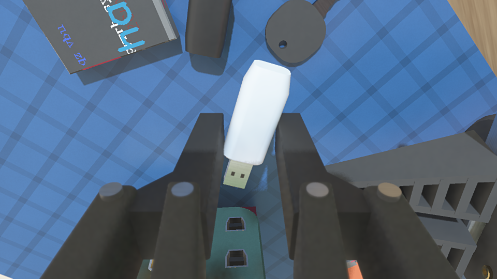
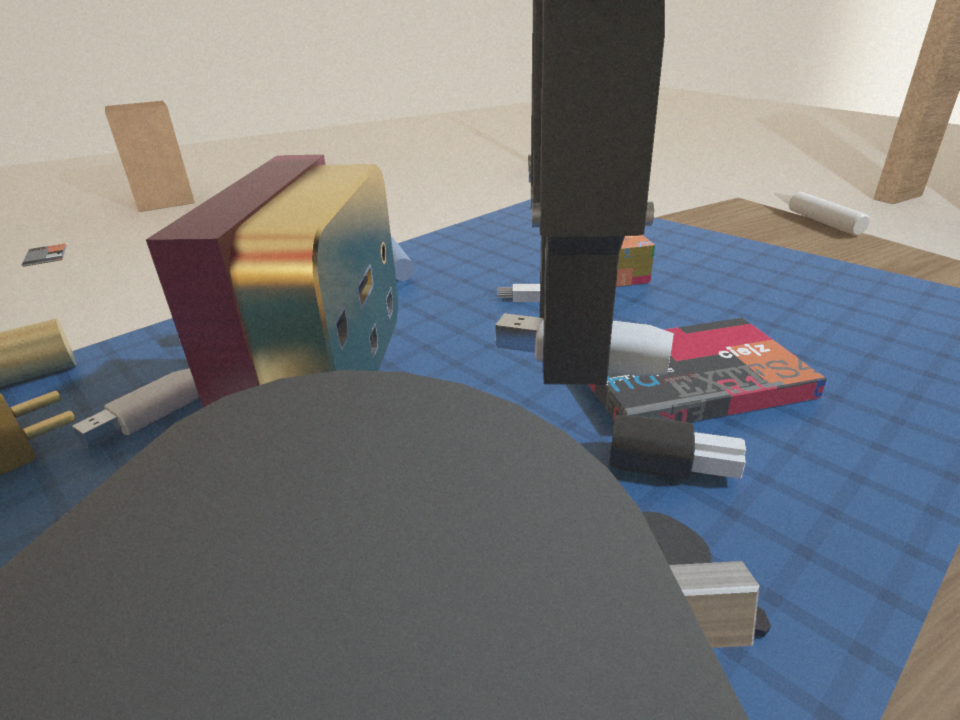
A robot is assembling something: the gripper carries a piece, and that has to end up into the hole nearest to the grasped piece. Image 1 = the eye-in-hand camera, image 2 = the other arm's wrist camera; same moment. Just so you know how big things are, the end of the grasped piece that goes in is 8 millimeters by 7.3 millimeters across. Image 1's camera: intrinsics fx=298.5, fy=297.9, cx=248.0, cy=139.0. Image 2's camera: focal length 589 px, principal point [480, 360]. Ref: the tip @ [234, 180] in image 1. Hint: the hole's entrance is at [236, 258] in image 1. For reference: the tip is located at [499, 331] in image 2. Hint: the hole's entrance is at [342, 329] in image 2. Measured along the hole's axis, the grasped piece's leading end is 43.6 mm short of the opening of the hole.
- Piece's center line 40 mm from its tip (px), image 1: [267, 82]
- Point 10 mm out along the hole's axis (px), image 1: [236, 242]
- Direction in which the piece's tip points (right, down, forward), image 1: [-0.28, 0.83, 0.48]
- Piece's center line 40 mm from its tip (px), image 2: [649, 350]
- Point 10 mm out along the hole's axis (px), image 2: [378, 329]
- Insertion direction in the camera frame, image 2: [-1.00, 0.00, 0.07]
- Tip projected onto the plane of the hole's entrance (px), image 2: [343, 331]
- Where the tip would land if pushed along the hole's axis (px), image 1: [236, 256]
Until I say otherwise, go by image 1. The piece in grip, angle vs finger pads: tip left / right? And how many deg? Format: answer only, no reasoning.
Left, 16.3°
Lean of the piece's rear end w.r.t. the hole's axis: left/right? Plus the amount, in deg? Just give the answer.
Right, 16.3°
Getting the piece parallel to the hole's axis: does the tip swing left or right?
Right
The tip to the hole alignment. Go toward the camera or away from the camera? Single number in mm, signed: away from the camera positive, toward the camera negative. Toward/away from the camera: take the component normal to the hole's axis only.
-0.6
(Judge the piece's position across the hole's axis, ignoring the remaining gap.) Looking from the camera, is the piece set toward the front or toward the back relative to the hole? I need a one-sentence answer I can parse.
It is set toward the back.
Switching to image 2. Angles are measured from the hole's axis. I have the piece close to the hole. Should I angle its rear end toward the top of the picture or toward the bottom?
Top
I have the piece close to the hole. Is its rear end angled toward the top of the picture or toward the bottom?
Bottom
